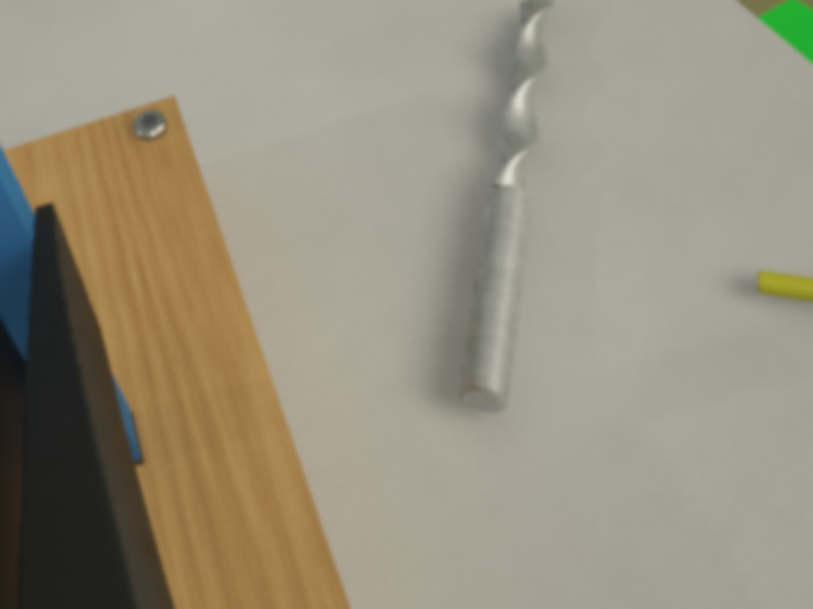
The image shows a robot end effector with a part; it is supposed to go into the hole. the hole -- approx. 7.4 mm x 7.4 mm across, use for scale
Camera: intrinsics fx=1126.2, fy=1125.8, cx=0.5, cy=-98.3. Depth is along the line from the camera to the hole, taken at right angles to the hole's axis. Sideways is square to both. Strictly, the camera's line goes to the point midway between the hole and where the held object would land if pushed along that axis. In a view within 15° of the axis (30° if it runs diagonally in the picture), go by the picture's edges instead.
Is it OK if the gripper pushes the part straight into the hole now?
Yes. It's lined up and straight, so slide it straight in.

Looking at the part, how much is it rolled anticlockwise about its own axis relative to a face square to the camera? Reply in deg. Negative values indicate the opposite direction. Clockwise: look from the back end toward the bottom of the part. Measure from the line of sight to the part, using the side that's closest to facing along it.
-16
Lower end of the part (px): x=109, y=440
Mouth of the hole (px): x=112, y=444
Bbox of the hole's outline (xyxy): [80, 410, 144, 479]
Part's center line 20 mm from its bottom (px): x=66, y=358
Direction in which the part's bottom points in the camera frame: [0.31, 0.76, 0.56]
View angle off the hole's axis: 30°
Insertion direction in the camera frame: [0.32, 0.76, 0.56]
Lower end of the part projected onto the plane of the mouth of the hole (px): x=112, y=445
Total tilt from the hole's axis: 0°
